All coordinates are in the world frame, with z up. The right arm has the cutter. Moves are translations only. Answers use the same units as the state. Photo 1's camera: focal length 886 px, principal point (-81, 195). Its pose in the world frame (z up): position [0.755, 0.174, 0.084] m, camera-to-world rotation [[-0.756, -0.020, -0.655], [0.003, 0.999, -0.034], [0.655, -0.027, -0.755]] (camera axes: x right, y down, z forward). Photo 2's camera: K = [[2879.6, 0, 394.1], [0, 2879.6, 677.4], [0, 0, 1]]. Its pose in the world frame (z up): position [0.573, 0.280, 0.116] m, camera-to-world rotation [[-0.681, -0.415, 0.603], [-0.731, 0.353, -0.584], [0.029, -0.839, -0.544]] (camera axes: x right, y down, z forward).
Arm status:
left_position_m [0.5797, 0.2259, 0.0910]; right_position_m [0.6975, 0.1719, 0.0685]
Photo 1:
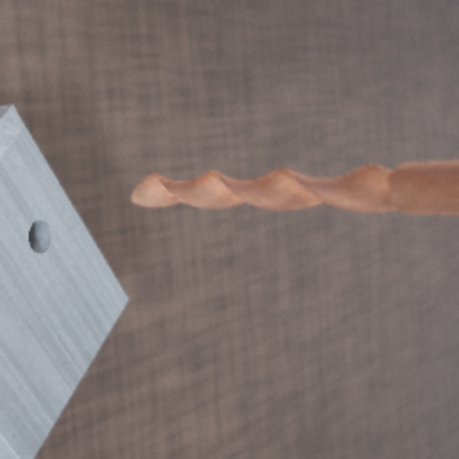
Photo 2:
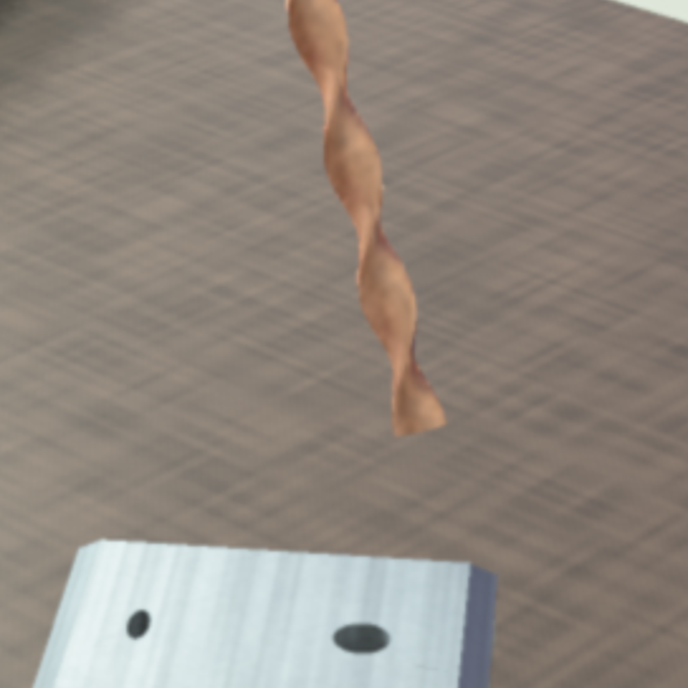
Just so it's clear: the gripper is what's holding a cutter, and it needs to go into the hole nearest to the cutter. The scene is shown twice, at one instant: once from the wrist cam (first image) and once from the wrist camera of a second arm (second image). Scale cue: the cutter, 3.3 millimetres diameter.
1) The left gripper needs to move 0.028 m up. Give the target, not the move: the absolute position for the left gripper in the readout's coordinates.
[0.5797, 0.2259, 0.1190]
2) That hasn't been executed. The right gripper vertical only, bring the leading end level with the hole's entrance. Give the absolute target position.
[0.6975, 0.1719, 0.0554]
